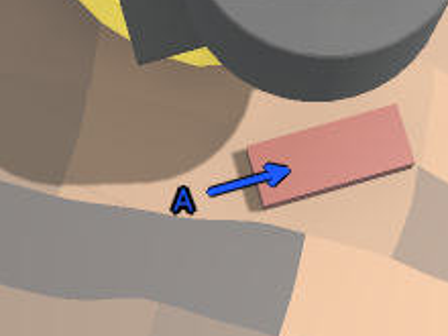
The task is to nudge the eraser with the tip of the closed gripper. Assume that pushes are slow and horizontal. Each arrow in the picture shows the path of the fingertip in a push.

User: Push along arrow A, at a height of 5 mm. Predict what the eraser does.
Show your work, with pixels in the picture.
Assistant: The push goes from (210, 192) to (285, 170).
In the picture, it goes mostly right.
The center of mass is at (329, 157).
The push's line passes through the center of mass.
Pushing right, through the center of mass, slides it with almost no turn.
Answer: It slides along with almost no turn.
